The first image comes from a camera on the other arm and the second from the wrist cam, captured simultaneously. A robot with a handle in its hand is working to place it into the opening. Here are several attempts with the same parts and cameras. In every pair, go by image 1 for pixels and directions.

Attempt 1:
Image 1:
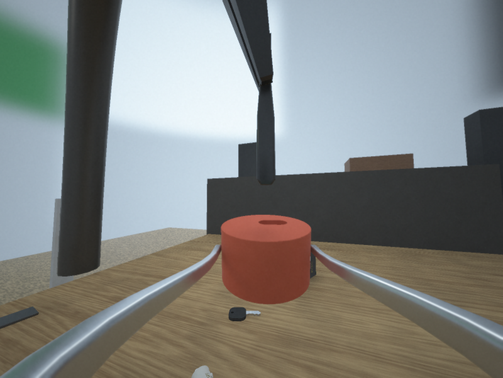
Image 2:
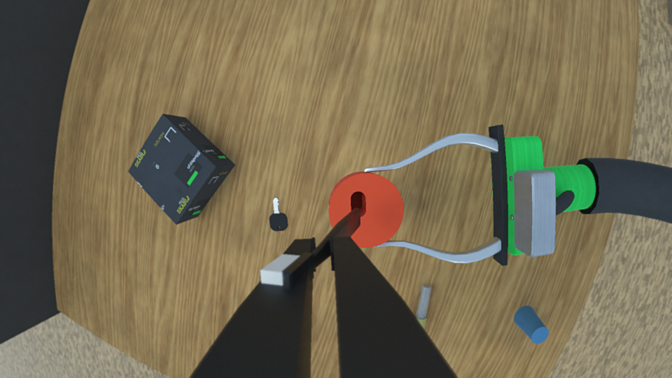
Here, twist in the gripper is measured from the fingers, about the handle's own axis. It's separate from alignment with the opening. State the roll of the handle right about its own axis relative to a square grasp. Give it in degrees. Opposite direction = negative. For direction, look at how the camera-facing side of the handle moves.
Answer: -2.9
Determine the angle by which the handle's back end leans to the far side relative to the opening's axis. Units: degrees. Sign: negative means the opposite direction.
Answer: 14.9
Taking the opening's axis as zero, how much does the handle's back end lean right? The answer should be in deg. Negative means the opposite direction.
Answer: -0.9
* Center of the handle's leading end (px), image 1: (266, 184)
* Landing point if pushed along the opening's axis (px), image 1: (265, 221)

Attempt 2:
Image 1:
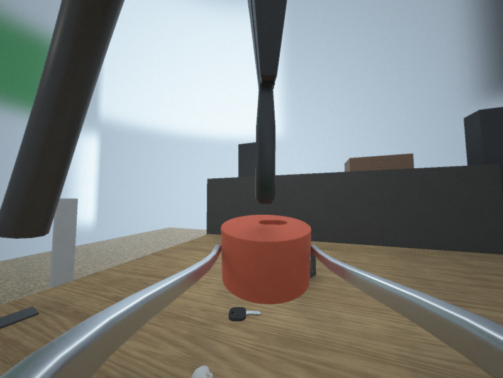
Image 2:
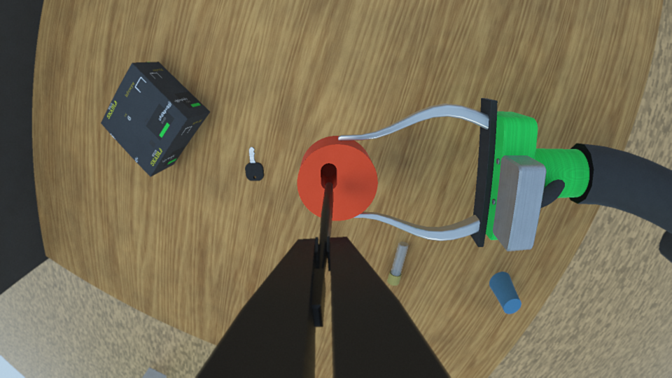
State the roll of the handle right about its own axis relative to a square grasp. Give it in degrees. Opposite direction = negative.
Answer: 0.0
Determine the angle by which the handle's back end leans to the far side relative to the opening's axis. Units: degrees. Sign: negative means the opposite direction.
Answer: 2.7
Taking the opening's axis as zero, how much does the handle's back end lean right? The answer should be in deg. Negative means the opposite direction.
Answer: 0.0
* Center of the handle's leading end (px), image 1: (265, 203)
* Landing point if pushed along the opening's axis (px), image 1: (265, 222)
